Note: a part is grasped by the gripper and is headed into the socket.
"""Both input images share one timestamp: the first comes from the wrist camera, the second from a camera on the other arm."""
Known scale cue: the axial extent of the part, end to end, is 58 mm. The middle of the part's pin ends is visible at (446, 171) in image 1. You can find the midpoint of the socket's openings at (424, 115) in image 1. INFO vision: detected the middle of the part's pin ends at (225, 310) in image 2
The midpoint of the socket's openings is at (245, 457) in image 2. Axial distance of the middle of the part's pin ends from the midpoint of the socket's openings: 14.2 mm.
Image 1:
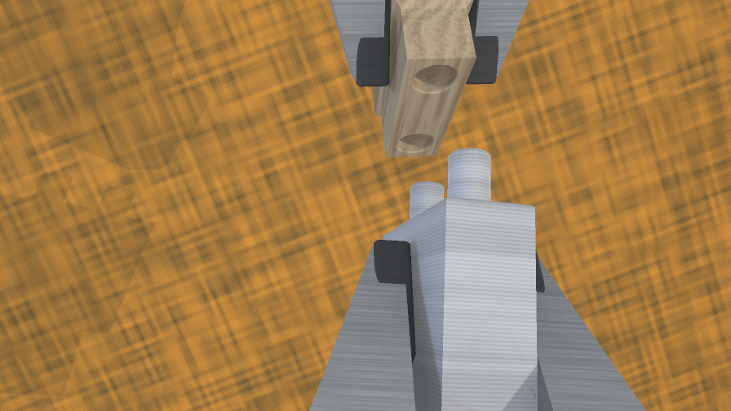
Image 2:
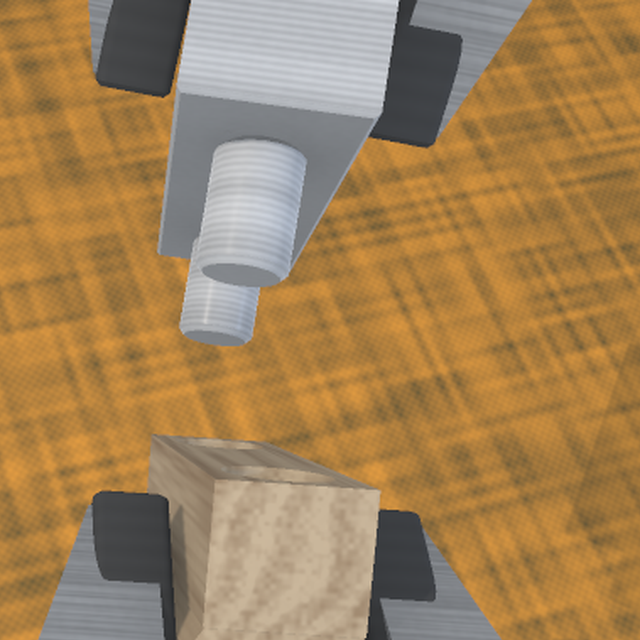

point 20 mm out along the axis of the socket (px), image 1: (435, 196)
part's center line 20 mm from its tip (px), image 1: (443, 264)
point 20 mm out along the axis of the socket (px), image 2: (262, 252)
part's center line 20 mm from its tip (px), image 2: (258, 117)
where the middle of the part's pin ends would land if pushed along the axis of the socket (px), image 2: (213, 454)
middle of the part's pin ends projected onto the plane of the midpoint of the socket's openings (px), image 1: (437, 114)

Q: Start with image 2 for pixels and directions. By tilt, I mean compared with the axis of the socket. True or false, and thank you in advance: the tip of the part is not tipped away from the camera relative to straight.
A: True

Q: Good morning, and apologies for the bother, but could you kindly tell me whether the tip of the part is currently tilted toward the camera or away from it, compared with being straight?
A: Toward

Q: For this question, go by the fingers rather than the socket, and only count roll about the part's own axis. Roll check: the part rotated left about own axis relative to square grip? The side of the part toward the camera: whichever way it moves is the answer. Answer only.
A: yes

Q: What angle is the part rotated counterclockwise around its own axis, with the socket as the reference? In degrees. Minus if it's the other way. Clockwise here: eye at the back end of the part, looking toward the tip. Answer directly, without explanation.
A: -7.2

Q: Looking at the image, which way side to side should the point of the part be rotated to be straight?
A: Right

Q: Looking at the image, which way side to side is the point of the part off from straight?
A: Left

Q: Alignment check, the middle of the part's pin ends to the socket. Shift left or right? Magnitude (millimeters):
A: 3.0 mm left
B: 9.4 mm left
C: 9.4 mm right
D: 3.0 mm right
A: D

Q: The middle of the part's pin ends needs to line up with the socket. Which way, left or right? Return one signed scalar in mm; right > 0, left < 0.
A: 3.0
